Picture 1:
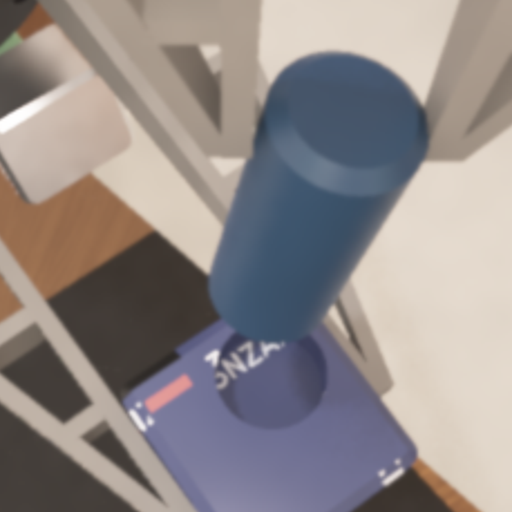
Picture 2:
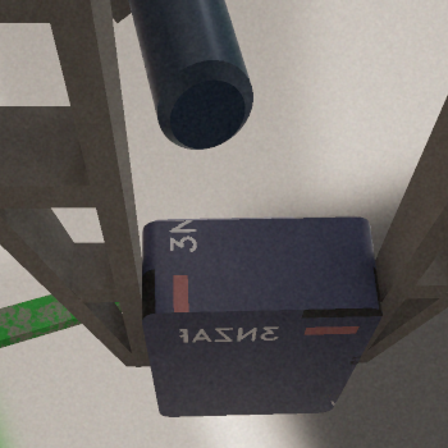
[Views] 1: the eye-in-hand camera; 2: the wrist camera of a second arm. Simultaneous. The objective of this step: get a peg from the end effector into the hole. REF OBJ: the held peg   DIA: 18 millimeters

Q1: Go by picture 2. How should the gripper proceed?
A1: Swing the peg's rear end 10 deg right, pivoting on its tip. Move the peg 1.5 mm right and 5.9 mm farther from the camera. Then push it straight in.
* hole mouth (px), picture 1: (271, 373)
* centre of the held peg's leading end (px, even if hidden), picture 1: (268, 291)
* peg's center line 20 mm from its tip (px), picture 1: (298, 226)
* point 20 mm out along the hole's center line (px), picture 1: (278, 342)
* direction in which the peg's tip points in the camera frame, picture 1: [-0.21, 0.38, 0.90]
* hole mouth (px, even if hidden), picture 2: (222, 263)
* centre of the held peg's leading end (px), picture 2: (207, 116)
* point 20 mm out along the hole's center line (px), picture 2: (218, 173)
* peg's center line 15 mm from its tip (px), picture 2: (191, 56)
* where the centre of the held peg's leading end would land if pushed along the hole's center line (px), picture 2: (213, 241)
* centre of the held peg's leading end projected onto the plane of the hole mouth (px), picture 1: (260, 340)
